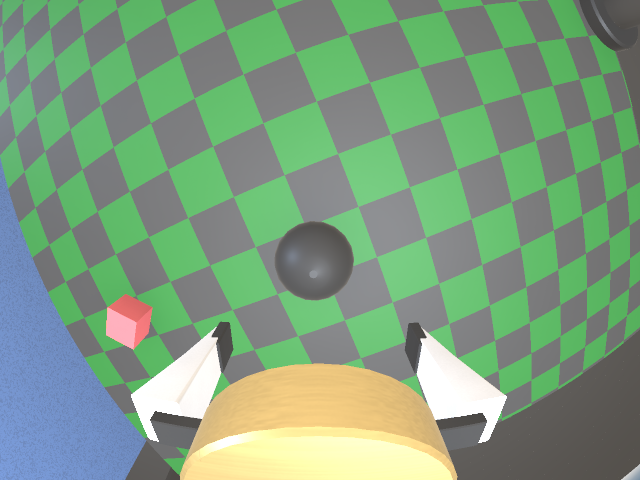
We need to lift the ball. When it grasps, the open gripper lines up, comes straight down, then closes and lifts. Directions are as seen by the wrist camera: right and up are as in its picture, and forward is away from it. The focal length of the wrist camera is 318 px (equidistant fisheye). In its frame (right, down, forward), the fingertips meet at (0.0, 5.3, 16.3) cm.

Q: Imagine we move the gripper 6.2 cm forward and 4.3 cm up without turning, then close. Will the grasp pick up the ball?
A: Yes.

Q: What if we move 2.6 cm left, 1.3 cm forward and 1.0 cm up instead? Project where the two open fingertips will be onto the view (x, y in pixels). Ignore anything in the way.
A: (196, 310) and (357, 314)

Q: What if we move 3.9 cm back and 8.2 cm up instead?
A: (204, 169) and (433, 170)

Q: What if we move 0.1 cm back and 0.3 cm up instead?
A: (231, 332) and (407, 333)

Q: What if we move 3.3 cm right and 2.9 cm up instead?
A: (290, 284) and (463, 282)

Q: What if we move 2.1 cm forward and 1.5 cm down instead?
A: (242, 349) and (396, 350)

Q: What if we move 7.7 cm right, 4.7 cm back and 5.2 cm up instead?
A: (397, 240) and (580, 241)

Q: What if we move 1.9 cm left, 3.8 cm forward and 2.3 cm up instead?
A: (218, 285) and (364, 287)

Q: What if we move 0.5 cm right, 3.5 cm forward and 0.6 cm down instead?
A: (254, 329) and (400, 329)
